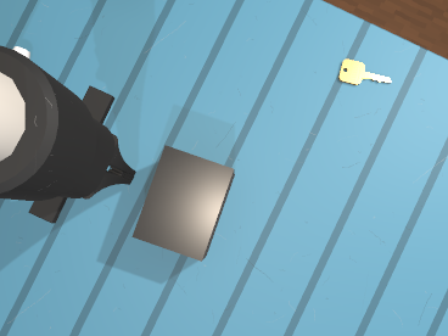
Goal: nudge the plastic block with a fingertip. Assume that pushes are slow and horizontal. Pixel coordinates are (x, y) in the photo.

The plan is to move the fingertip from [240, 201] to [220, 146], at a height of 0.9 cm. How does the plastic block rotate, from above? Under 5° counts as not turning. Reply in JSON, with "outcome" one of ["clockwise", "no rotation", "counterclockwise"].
{"outcome": "counterclockwise"}
